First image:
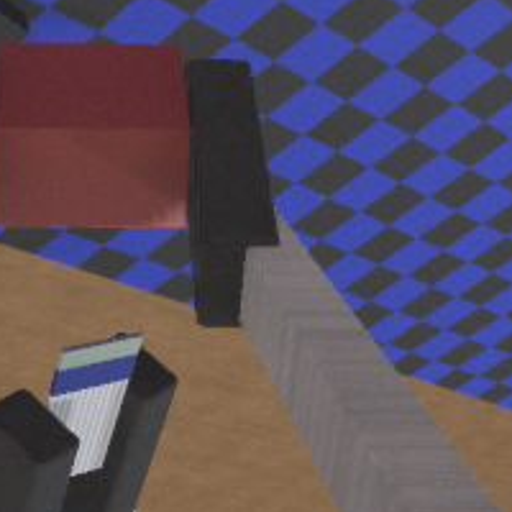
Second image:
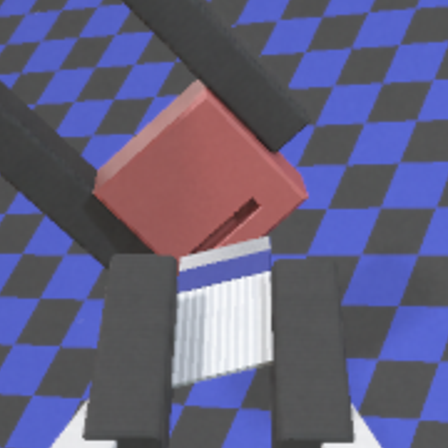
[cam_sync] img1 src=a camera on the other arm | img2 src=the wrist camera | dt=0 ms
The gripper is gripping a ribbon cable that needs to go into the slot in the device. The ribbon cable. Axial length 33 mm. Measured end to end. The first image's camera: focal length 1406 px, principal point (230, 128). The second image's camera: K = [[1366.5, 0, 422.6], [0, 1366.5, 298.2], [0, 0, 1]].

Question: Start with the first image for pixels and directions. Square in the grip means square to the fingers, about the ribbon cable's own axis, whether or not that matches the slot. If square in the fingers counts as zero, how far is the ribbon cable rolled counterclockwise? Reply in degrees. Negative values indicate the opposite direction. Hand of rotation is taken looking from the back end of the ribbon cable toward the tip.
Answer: 18.2
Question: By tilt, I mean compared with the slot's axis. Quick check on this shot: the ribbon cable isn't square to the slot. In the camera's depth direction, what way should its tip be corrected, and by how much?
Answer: Away from the camera, 7.3°
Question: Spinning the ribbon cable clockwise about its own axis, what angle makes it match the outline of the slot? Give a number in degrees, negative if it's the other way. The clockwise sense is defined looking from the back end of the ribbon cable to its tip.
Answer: -26.3
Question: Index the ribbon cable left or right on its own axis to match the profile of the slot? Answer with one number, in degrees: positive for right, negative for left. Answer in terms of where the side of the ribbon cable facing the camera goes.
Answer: -26.3
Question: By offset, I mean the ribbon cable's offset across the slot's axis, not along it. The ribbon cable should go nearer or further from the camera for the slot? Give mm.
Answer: Further, 6 mm.
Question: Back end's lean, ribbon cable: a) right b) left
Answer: b
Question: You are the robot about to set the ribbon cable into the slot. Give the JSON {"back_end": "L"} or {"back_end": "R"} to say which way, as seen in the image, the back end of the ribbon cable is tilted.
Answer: {"back_end": "L"}
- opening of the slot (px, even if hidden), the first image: (78, 155)
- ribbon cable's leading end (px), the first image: (102, 342)
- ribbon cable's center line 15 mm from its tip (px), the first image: (83, 406)
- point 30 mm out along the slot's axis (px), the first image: (77, 317)
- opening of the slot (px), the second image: (224, 231)
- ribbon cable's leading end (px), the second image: (225, 249)
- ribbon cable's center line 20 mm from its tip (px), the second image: (223, 321)
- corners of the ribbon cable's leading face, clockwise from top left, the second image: (180, 257), (269, 235), (270, 240), (182, 262)
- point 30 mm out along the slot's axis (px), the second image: (231, 290)
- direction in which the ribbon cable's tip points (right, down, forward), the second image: [-0.11, -0.55, 0.83]
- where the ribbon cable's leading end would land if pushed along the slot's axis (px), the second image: (219, 193)
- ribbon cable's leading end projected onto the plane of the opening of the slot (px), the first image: (106, 175)
